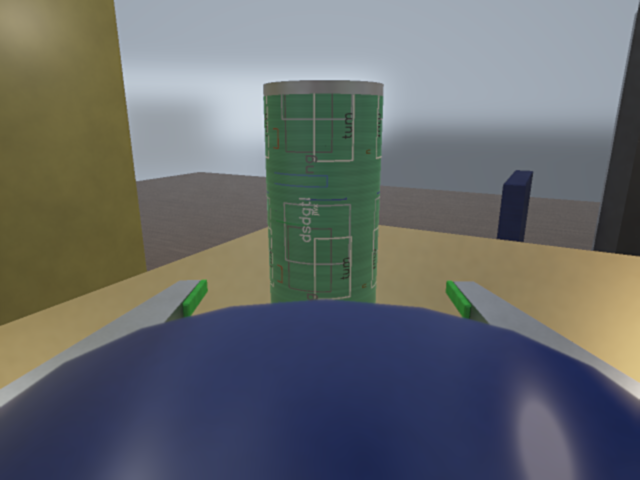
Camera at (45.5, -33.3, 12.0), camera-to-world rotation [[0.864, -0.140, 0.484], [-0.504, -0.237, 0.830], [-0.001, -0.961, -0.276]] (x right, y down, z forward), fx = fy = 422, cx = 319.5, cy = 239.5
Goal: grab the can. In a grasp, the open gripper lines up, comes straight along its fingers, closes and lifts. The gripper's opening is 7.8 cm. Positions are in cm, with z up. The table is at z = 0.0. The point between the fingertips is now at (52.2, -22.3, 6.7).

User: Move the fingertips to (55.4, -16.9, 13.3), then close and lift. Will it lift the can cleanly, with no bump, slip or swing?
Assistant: Yes.

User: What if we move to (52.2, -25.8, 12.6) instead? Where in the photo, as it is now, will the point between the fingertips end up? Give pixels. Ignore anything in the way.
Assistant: (408, 87)

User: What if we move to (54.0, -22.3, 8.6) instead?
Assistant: (372, 223)
